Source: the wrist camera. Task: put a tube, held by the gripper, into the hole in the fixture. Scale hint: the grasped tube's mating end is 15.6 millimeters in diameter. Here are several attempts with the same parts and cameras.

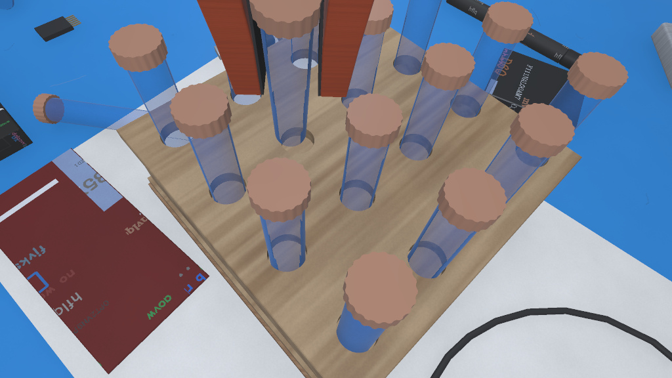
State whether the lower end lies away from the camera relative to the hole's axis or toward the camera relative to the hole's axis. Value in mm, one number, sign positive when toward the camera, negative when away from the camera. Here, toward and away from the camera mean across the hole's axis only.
-3

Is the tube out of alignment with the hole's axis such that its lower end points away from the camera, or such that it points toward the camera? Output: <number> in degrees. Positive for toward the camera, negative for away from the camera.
-18.1

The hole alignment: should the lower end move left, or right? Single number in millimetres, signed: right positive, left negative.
3

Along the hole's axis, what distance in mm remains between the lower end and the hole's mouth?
2 mm

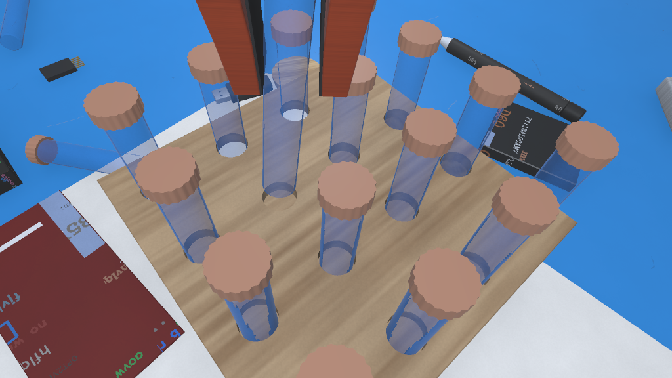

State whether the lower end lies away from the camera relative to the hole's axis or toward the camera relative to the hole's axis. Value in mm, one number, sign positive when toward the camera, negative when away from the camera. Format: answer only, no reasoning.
1

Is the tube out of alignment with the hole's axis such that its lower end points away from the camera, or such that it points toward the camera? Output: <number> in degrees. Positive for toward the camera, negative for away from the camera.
4.2

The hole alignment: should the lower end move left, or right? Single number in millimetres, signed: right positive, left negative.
0

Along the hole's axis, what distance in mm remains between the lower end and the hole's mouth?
9 mm

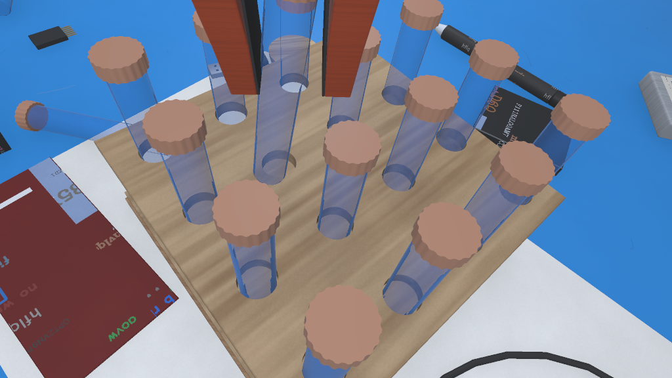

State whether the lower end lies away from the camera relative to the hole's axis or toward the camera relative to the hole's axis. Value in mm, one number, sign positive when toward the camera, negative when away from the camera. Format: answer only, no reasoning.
7

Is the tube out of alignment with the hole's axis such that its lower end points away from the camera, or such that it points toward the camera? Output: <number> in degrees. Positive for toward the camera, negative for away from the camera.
-1.7

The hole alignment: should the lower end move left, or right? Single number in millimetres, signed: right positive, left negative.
5

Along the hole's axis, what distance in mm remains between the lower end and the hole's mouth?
2 mm

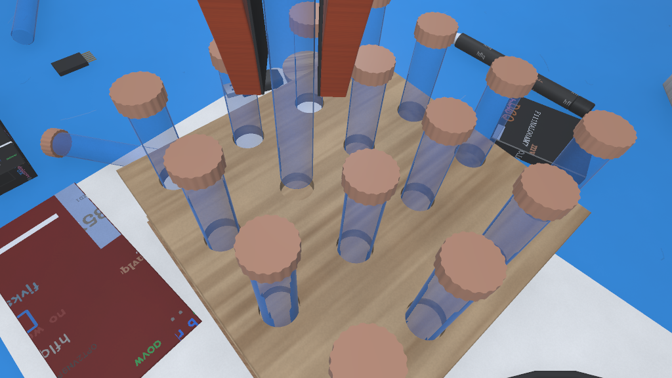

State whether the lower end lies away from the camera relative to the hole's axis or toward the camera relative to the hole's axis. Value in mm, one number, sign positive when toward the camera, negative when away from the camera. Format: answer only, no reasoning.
0

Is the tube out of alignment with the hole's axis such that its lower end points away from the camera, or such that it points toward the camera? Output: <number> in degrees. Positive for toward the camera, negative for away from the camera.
0.0

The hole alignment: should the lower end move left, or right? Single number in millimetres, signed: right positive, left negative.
0

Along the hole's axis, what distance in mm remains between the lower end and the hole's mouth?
8 mm

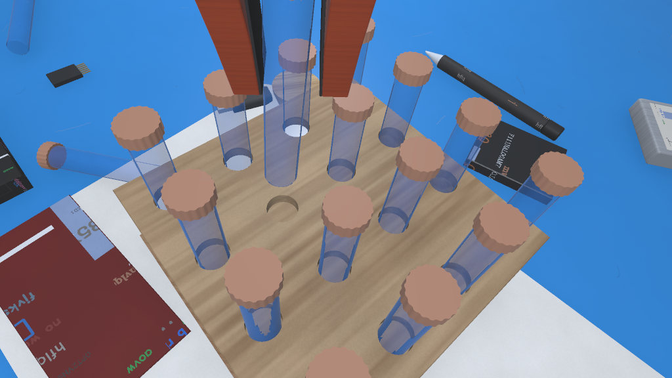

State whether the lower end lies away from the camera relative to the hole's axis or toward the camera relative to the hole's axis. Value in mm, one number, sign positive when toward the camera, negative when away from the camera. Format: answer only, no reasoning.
-2

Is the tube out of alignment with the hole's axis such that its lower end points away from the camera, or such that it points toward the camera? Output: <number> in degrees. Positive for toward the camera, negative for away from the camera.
-0.7

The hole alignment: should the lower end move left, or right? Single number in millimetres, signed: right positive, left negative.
0

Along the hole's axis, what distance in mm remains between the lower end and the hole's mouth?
28 mm
